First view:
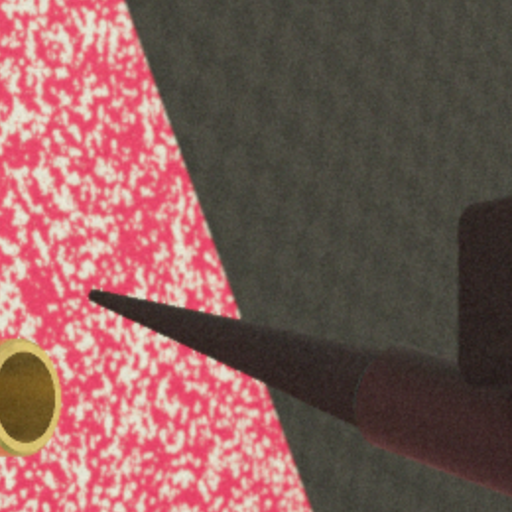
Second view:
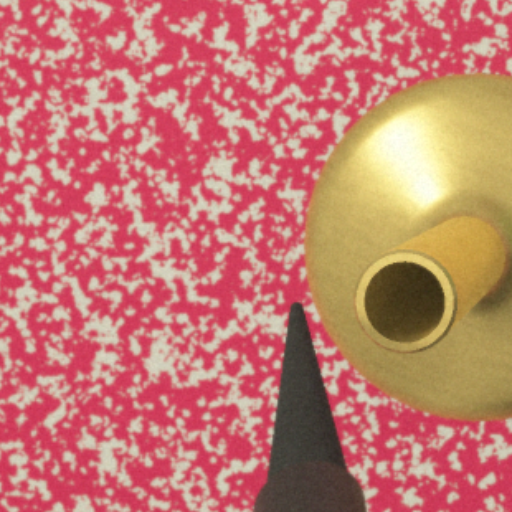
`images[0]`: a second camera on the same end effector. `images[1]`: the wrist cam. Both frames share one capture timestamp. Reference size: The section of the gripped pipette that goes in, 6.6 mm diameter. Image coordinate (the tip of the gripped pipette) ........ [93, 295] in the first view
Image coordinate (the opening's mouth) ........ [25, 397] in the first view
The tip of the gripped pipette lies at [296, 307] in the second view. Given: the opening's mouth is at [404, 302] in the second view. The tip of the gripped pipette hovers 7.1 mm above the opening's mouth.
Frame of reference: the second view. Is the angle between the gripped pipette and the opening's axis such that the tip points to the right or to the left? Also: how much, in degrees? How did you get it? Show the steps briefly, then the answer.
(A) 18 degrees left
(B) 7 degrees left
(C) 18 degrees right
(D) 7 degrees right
Tip at [296, 307]
30 mm back along its center line: [305, 443]
If it were straight, that would be at [183, 369]
The difference has a component of 111.8 px to the right
At about 12.2 px/mm, that's 111.8 / 12.2 = 9.2 mm
Its back end leans asin(9.2 / 30) = 18° that way, so its tip points to the left
Answer: A
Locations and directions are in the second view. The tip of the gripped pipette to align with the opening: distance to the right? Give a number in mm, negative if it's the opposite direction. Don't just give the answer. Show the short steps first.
Tip at [296, 307], opening at [404, 302]
Gap along the axis ≈ 7.1 mm
Pushed straight in, it lands at [316, 297]
Its miss has a component of 88.6 px to the left
Scale that way ≈ 8.98 px/mm
Offset = 88.6 / 8.98 = 9.9 mm
Answer: 9.9
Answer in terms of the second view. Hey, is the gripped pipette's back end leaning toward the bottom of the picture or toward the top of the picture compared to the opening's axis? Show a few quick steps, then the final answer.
Tip at [296, 307]
30 mm back along its center line: [305, 443]
If it were straight, that would be at [183, 369]
The difference has a component of 79.5 px toward the bottom of the picture
At about 12.28 px/mm, that's 79.5 / 12.28 = 6.5 mm
Its back end leans asin(6.5 / 30) = 13° that way, so its tip points toward the top of the picture
Answer: down
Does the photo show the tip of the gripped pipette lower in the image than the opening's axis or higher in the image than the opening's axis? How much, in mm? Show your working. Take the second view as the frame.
Tip at [296, 307], opening at [404, 302]
Gap along the axis ≈ 7.1 mm
Pushed straight in, it lands at [316, 297]
Its miss has a component of 4.3 px toward the top of the picture
Scale that way ≈ 9.03 px/mm
Offset = 4.3 / 9.03 = 0.5 mm
Answer: higher, 0.5 mm
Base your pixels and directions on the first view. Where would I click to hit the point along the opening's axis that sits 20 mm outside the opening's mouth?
[192, 391]
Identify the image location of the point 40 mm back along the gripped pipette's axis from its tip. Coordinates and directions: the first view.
[389, 394]
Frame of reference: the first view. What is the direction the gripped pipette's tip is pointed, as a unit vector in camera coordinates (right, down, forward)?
[-0.64, -0.28, 0.72]
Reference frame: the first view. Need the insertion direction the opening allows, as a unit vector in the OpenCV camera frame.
[-0.84, 0.00, 0.55]
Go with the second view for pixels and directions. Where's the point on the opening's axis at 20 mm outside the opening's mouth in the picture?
[359, 336]
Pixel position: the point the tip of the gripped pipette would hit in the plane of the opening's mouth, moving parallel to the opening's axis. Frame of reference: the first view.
[37, 300]
